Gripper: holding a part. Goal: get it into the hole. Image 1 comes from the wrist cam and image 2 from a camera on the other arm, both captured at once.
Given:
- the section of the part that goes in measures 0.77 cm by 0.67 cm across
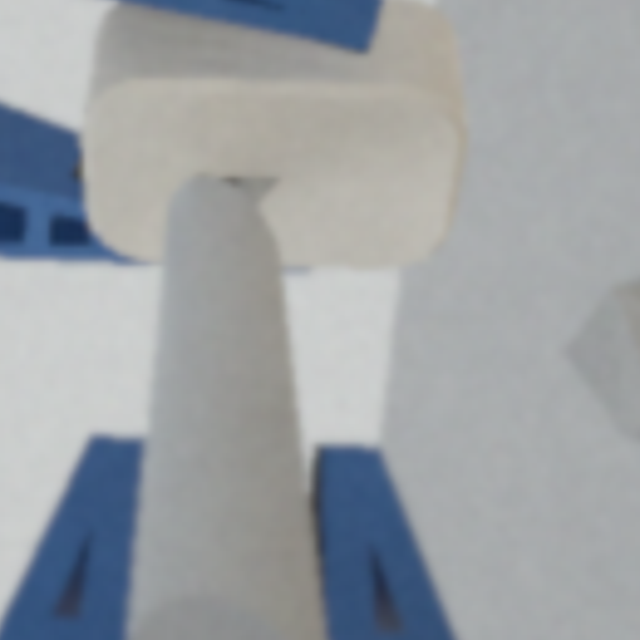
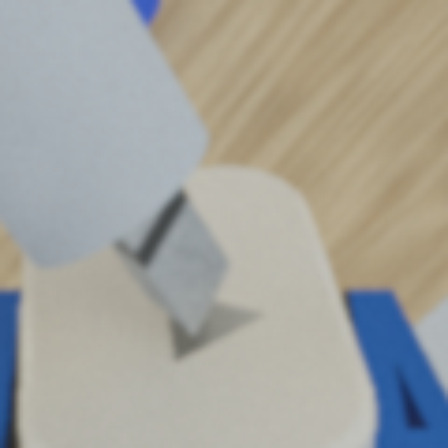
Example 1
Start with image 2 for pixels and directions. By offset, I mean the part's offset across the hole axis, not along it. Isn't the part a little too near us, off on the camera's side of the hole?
Yes

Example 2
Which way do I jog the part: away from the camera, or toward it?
away
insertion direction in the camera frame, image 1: [0.06, -0.75, 0.66]

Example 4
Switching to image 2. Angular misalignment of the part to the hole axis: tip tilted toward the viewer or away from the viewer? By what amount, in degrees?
away, 1°
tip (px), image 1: (224, 209)
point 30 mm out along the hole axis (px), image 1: (228, 414)
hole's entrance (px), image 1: (237, 195)
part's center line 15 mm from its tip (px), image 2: (100, 166)
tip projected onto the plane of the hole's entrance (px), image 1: (225, 188)
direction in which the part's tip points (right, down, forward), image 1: [0.03, -0.39, 0.92]

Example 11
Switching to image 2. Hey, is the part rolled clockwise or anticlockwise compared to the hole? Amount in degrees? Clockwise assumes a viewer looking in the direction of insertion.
anticlockwise, 26°

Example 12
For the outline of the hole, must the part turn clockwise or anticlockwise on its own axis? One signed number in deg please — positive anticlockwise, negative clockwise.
-26

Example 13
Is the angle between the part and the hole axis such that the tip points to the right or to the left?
right

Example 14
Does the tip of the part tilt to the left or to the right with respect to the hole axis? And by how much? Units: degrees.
right, 25°

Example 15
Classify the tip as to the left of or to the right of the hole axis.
left

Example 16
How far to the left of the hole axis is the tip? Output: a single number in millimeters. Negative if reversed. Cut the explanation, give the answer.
0.7
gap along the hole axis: 3.2 mm
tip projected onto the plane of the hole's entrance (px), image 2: (193, 332)
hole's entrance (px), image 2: (201, 320)
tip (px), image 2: (192, 302)
